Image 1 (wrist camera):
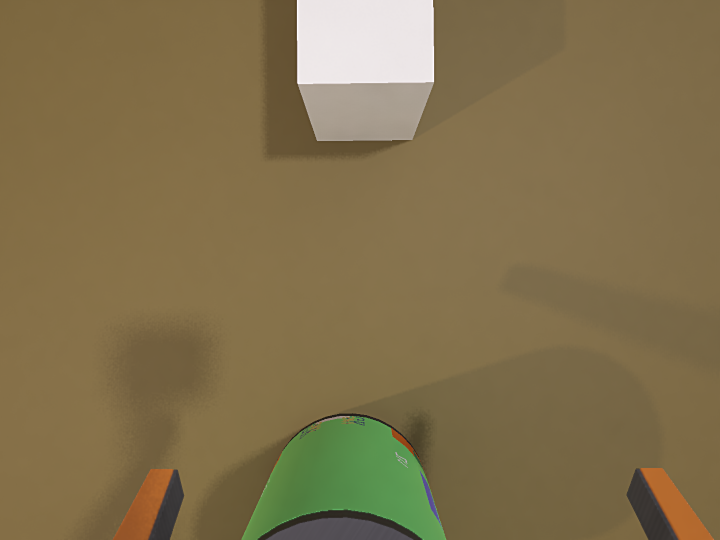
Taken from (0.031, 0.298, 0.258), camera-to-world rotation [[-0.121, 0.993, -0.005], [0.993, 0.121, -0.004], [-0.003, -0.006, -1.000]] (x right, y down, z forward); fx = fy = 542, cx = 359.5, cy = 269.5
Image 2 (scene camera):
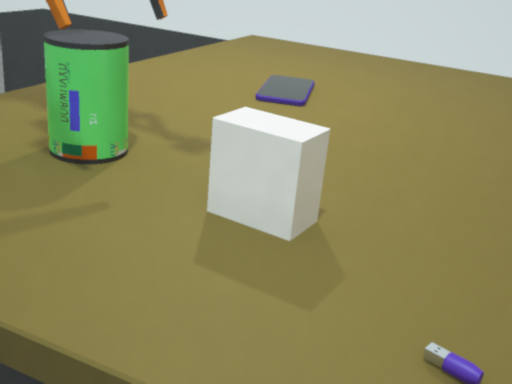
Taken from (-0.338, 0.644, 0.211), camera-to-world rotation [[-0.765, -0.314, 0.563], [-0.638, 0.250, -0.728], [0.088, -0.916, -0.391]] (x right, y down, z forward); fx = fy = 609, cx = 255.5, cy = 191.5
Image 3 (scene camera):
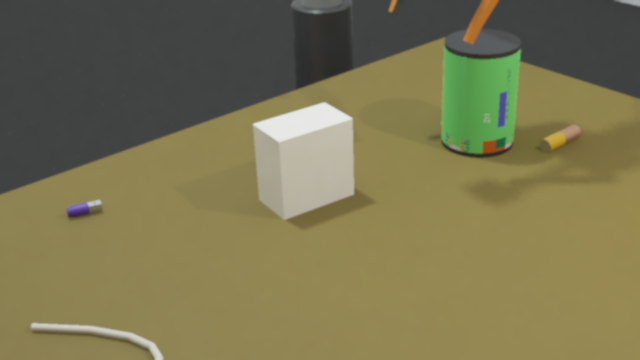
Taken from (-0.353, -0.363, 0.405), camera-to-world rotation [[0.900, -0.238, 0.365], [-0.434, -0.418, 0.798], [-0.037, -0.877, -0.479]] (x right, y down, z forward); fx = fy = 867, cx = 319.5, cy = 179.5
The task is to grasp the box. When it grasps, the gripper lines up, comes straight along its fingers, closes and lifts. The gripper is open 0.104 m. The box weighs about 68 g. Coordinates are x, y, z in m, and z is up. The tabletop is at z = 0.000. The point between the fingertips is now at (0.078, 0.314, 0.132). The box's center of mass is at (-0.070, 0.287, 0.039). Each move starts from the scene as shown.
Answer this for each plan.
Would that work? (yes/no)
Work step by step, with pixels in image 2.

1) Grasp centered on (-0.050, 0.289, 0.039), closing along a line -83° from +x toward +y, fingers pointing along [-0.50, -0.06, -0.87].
Open fingertips: (206, 182) and (278, 149)
Their height above the table: 0.039 m
Way in: clear.
The fingers overlap it by 0.043 m from their tips.
Width at the pads: 0.044 m
Once gripped, the pads press on it head-on.
Weight: about 68 g
Center of mass: (266, 171)
The pads can hold that.
Answer: yes

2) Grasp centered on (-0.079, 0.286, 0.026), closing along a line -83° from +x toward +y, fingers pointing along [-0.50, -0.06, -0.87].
Open fingertips: (237, 211) and (306, 173)
Their height above the table: 0.026 m
Way in: clear.
The fingers overlap it by 0.064 m from their tips.
Width at the pads: 0.044 m
Once gripped, the pads press on it head-on.
Weight: about 68 g
Center of mass: (266, 171)
The pads can hold that.
Answer: yes

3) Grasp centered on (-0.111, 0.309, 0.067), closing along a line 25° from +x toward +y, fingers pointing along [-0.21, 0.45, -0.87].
Open fingertips: (225, 146) and (370, 171)
Their height above the table: 0.067 m
Way in: clear.
The fingers overlap it by 0.016 m from their tips.
They meet a corner or a slope.
That's too steep for friction to hold.
Answer: no
